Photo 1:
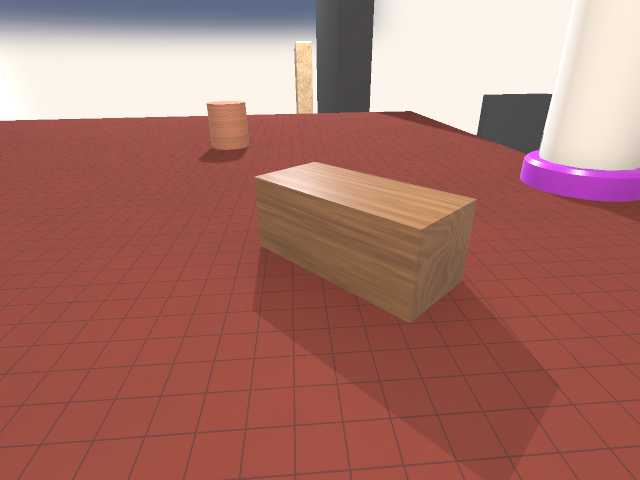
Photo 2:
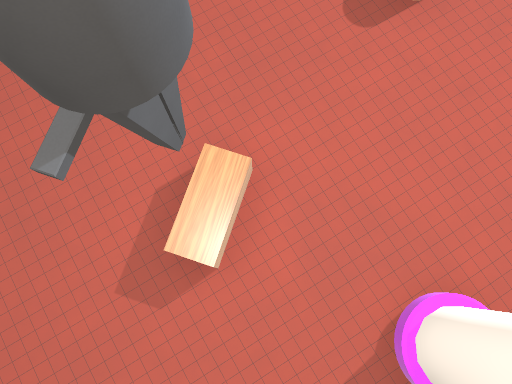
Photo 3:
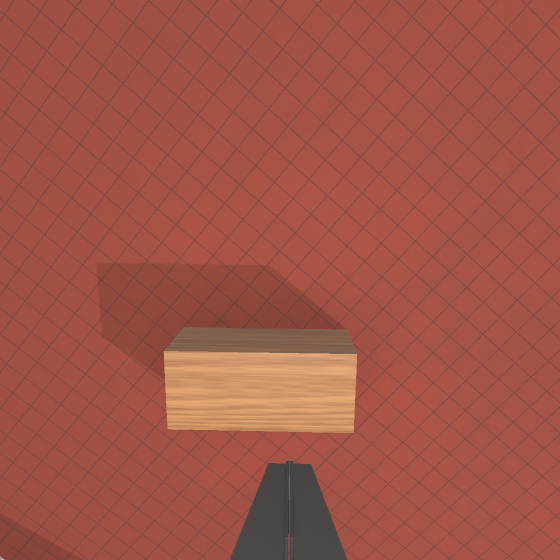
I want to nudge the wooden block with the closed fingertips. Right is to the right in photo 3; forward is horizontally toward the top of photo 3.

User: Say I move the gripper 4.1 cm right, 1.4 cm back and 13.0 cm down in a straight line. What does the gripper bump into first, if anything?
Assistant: The wooden block
